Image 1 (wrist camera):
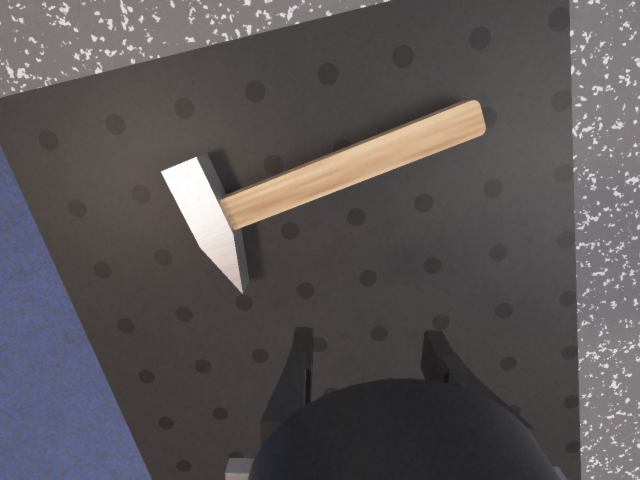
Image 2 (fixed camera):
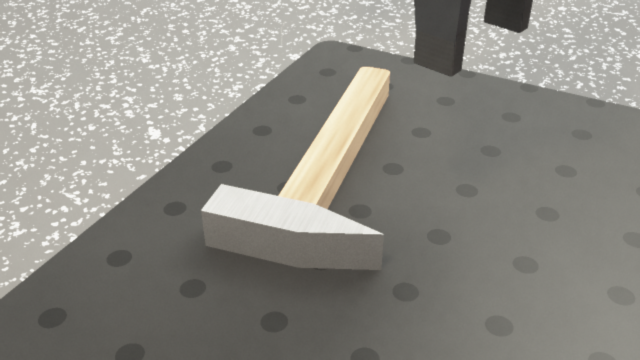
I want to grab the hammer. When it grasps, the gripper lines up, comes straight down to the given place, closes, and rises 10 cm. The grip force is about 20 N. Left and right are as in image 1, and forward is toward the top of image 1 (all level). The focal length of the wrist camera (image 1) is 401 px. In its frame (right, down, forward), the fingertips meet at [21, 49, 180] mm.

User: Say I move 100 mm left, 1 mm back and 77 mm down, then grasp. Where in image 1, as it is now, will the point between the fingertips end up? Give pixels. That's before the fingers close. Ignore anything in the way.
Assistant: [198, 280]

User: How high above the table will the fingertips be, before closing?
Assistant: 8 mm

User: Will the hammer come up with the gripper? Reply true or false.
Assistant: false

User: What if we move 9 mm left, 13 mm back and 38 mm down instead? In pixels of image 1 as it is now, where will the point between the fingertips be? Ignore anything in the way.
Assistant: [343, 329]

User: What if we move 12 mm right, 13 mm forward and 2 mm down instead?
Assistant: [396, 320]
